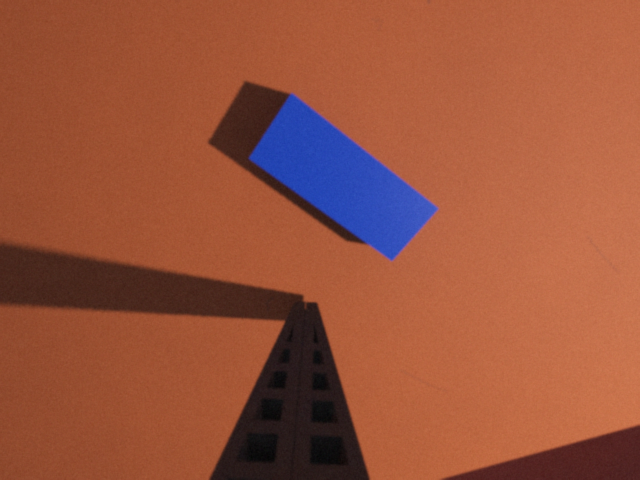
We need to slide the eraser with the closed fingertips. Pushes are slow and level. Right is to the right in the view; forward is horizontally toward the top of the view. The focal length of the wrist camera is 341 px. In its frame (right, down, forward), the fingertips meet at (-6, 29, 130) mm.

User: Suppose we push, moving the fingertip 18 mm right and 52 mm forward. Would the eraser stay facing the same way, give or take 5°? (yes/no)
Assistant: no

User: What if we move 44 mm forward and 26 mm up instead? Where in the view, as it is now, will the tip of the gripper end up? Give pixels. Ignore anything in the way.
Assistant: (297, 226)
